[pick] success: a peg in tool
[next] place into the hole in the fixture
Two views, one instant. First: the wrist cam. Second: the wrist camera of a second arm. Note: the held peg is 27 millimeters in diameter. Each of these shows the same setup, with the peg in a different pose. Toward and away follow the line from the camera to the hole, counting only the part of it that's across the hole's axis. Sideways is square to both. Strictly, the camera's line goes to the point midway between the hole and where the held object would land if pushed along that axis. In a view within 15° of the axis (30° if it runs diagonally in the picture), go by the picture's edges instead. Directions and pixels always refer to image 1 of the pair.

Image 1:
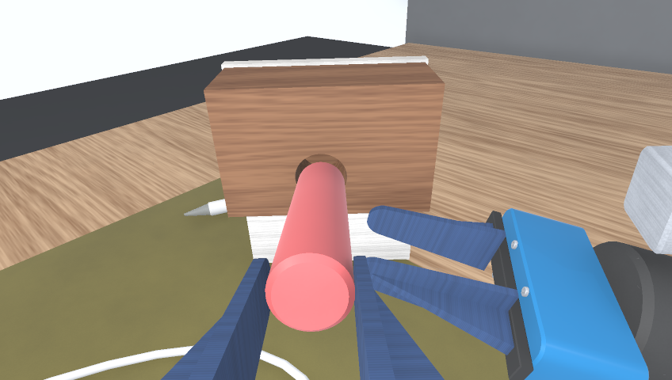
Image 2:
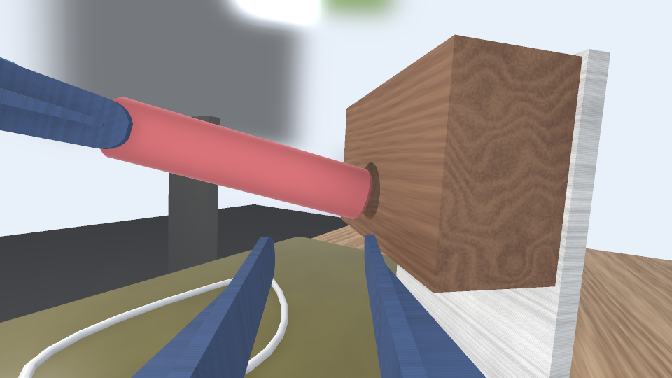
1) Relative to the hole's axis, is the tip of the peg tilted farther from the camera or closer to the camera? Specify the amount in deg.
Farther, 13°

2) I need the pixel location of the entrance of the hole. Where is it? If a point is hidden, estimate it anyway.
(321, 177)

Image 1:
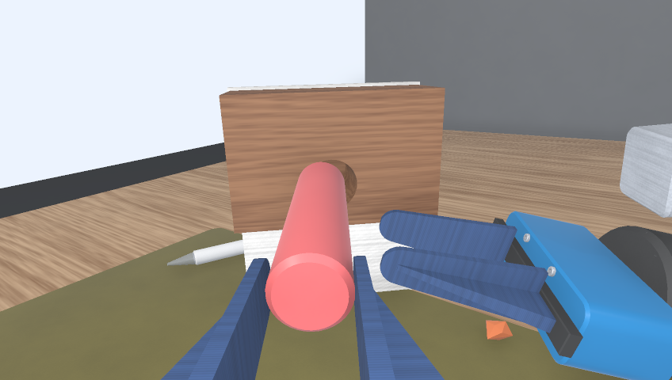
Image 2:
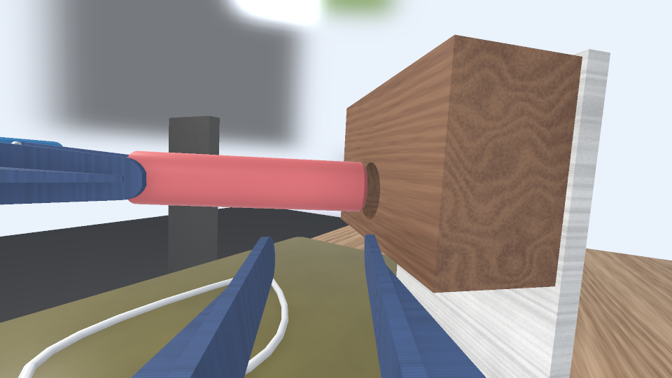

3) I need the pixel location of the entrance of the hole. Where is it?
(331, 185)

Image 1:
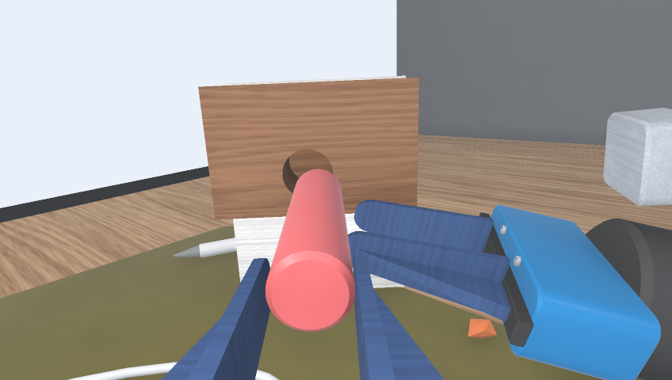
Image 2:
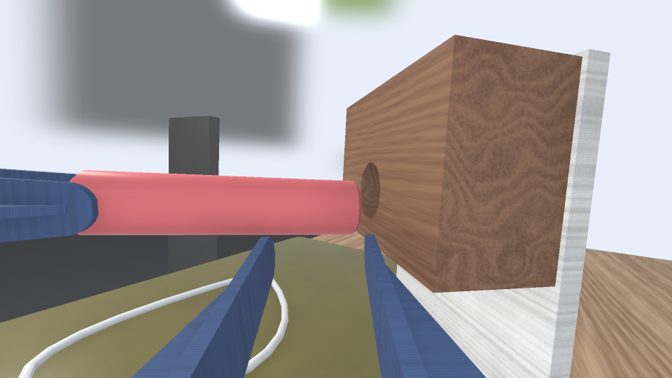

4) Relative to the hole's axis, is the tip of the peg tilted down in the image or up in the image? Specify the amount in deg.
0°

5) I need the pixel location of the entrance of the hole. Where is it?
(307, 174)
